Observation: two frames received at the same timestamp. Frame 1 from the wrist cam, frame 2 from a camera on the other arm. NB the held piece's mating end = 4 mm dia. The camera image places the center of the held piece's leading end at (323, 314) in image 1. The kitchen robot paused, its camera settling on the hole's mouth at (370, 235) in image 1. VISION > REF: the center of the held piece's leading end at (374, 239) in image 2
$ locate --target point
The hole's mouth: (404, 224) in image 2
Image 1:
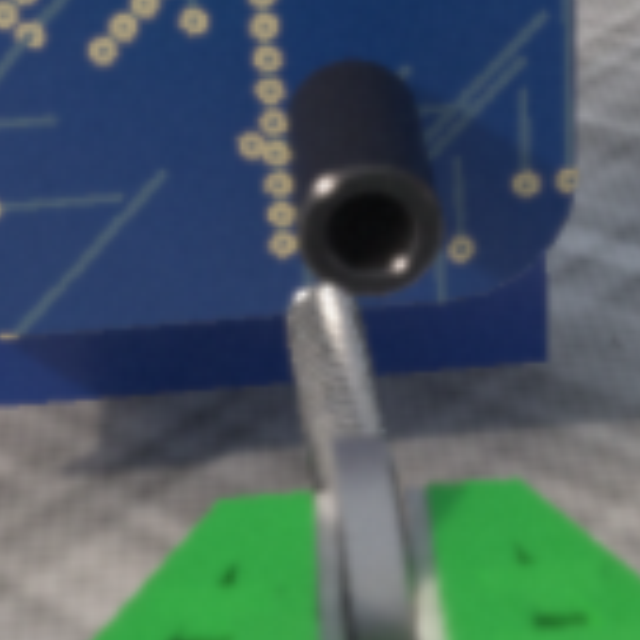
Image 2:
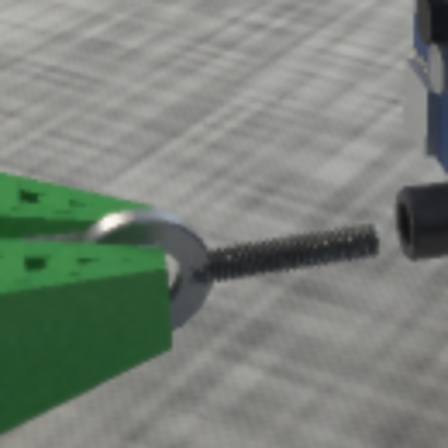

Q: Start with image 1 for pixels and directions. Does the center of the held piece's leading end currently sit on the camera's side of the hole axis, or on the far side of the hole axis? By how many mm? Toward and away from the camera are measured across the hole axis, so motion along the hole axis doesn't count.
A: 3.1 mm to the far side
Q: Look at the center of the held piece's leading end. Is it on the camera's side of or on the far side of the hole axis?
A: far side
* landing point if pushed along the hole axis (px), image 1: (321, 292)
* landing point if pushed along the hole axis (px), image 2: (396, 236)
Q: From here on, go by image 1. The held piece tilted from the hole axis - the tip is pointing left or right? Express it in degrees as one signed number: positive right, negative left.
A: -1.9
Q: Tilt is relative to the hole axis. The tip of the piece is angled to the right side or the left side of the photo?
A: It is angled to the left side.
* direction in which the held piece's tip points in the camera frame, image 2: [0.95, -0.15, 0.28]
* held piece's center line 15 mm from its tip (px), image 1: (351, 474)
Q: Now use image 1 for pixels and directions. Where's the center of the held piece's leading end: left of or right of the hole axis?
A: left
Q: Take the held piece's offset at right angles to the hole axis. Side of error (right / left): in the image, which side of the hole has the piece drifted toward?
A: Left
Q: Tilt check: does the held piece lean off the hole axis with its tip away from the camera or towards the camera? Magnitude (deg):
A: 0.6 deg towards
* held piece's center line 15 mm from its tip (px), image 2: (239, 261)
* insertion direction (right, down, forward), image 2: [0.96, -0.13, 0.26]
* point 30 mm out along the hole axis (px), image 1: (425, 574)
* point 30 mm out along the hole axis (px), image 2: (120, 261)
